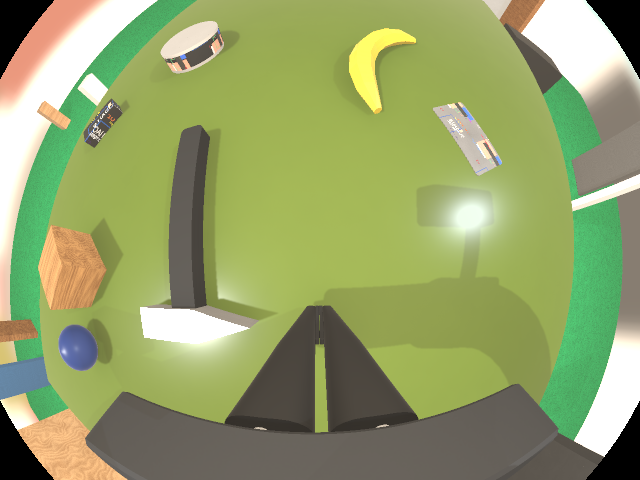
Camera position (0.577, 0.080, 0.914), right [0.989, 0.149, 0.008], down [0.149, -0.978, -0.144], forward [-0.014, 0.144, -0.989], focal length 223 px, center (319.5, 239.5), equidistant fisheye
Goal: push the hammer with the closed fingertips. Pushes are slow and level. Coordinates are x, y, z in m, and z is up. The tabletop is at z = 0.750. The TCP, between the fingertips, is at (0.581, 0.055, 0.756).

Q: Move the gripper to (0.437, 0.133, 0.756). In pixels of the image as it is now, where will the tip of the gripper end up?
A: (173, 184)

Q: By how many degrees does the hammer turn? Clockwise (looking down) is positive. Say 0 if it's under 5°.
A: -21
